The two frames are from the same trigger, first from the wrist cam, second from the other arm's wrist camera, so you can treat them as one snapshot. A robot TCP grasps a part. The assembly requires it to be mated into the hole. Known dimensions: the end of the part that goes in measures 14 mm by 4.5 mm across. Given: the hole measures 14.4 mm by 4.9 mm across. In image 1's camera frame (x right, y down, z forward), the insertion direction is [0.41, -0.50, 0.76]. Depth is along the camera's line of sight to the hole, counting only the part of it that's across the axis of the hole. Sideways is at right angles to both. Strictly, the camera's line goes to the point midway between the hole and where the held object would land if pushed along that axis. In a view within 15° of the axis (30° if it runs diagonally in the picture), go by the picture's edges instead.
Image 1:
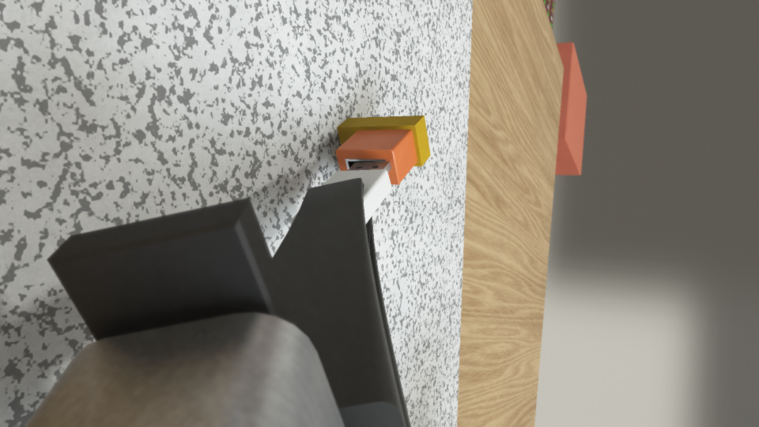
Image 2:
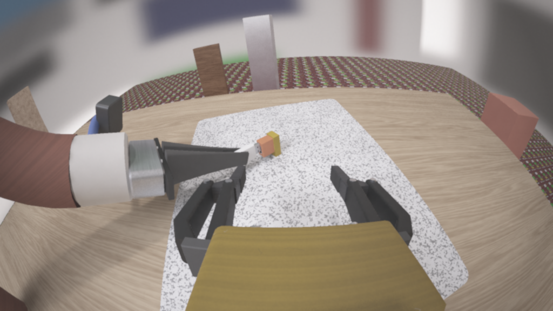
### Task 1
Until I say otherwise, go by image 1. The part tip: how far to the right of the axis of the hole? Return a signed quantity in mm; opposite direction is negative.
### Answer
+1.8

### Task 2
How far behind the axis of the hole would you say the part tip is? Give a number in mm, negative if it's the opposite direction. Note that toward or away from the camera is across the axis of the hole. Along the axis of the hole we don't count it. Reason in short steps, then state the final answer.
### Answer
Image 1: tip at (373, 167), hole at (366, 167)
Image 2: tip at (259, 147), hole at (260, 149)
Let g be the gap along the axis, d the offset away from image 1's camera, and s the offset to the right in image 1
s ≈ 1.8 mm
In image 1 it looks -1.8 mm out along the axis: 0.61 g + 0.79 d - 0.01 s = -1.8
In image 2 it looks -0.4 mm out along the axis: 0.92 g - 0.01 d - 0.38 s = -0.4
Solving: g = 0.3 mm, d = -2.5 mm
So: -2.5
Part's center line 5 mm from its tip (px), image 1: (368, 174)
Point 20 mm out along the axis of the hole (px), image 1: (340, 194)
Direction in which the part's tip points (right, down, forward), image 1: [0.38, -0.54, 0.75]
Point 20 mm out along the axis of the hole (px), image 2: (247, 155)
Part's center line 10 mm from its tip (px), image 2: (253, 150)
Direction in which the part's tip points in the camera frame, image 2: [0.76, -0.45, 0.47]
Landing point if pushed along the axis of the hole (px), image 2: (259, 147)
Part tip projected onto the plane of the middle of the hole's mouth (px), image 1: (374, 166)

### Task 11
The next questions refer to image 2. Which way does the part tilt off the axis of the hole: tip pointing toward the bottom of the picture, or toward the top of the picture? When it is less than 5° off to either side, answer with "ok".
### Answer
ok
